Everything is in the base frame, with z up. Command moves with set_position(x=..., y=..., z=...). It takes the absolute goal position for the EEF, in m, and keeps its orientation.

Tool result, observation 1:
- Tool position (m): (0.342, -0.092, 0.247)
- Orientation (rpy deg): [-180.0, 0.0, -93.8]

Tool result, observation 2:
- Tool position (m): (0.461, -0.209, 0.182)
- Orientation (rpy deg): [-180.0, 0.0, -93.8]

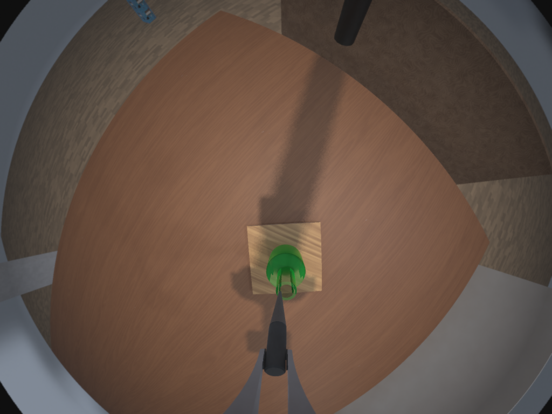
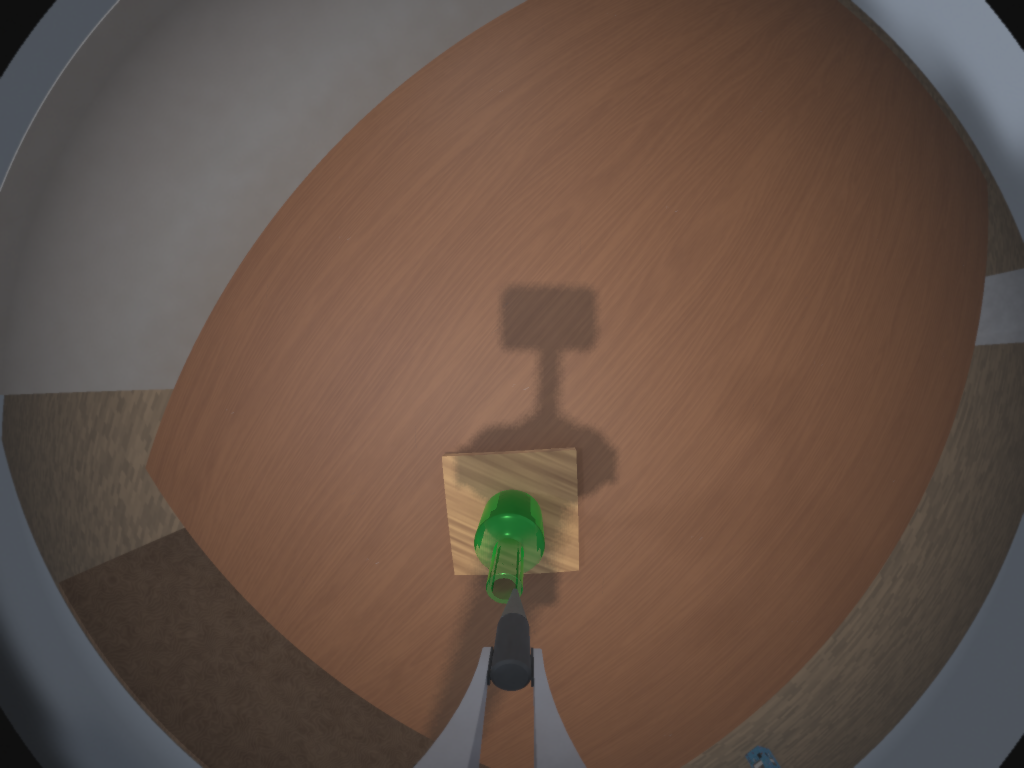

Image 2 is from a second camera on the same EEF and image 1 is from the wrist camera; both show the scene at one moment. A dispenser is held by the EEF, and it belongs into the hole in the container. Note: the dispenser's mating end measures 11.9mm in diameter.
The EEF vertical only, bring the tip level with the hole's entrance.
set_position(x=0.461, y=-0.209, z=0.181)

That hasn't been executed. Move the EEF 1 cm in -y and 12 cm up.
set_position(x=0.461, y=-0.219, z=0.302)

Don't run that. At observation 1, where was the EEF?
(0.342, -0.092, 0.247)

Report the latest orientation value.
[-180.0, 0.0, -93.8]
